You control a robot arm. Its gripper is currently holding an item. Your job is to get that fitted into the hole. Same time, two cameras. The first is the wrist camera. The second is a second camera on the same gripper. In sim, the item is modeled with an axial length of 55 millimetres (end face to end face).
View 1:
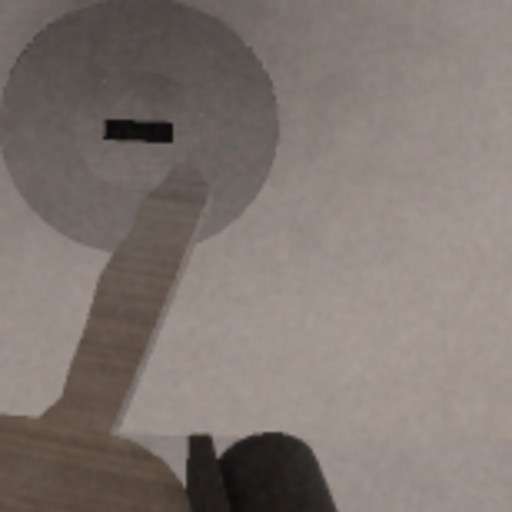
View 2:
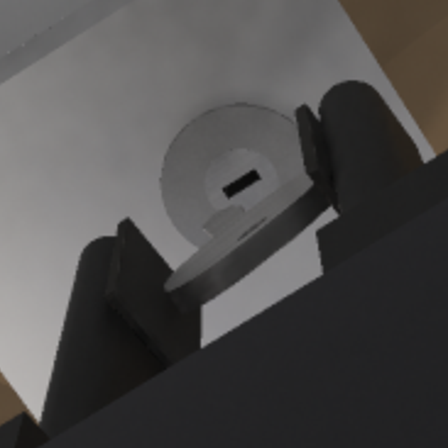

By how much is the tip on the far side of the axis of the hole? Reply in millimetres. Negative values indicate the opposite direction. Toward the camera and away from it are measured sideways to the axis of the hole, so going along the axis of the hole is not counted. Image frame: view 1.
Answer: 0

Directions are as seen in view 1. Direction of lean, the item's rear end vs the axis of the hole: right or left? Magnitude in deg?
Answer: 15° left

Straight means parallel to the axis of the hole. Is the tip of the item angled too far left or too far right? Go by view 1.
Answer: Too far right

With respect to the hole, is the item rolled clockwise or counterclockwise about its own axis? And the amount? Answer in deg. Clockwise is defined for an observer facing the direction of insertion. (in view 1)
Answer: 3° counterclockwise

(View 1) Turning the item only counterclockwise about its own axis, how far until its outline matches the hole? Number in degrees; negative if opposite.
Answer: -3

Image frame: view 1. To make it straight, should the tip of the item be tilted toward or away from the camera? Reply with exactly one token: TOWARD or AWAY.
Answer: AWAY
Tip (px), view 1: [185, 172]
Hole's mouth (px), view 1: [138, 131]
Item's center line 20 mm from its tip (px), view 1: [120, 320]
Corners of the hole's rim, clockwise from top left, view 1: [104, 118], [173, 122], [172, 143], [103, 139]
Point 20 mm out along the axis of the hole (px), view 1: [132, 217]
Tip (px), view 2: [219, 217]
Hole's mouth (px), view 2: [241, 183]
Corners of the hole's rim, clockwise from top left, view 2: [221, 188], [254, 168], [261, 178], [228, 199]
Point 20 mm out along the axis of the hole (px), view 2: [247, 234]
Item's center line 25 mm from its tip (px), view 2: [235, 226]
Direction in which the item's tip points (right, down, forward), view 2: [-0.10, 0.21, 0.97]
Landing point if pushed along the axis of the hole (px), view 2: [218, 196]
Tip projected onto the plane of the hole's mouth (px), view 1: [184, 136]

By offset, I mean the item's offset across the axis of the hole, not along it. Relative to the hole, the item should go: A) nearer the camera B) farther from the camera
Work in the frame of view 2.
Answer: A

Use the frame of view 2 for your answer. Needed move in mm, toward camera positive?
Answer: 2 mm
